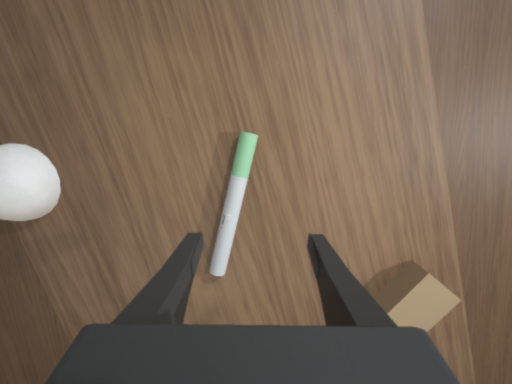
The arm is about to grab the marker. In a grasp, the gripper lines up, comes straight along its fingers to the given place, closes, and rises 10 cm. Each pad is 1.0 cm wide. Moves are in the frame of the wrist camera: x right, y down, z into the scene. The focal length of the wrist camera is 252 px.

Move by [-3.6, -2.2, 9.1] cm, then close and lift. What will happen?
It's held firmly, and lifts cleanly.
